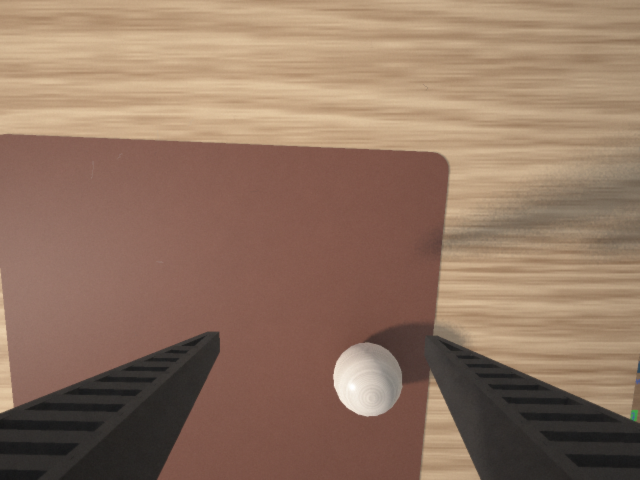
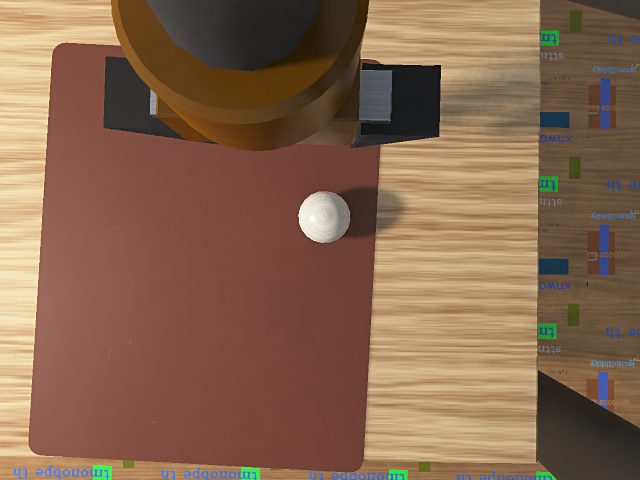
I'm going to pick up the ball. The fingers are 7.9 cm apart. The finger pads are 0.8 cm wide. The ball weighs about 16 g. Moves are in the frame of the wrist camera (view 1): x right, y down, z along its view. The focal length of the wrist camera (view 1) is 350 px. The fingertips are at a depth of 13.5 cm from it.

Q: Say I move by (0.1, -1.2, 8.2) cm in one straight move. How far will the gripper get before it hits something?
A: About 7.2 cm
